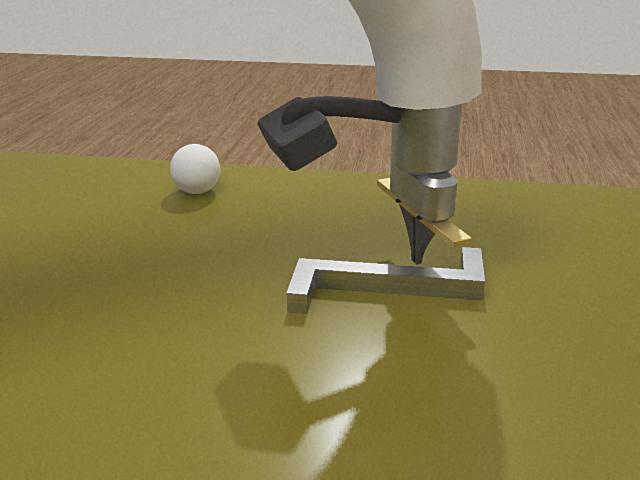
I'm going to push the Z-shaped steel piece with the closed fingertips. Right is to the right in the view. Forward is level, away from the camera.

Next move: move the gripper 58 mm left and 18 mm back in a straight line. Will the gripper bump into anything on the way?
Yes
